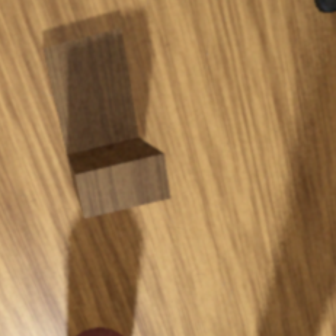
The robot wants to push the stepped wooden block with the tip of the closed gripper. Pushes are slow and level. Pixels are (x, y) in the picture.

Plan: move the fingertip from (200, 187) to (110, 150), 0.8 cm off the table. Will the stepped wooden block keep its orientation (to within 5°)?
No
